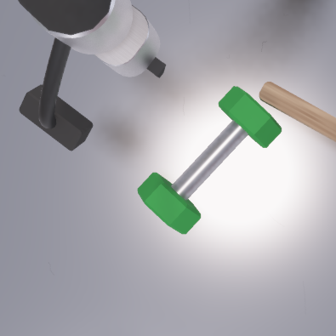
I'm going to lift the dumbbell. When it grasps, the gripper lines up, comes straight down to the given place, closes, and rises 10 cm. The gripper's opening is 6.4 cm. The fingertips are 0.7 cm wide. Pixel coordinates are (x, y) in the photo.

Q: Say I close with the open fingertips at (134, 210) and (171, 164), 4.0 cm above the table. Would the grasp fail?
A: Yes.
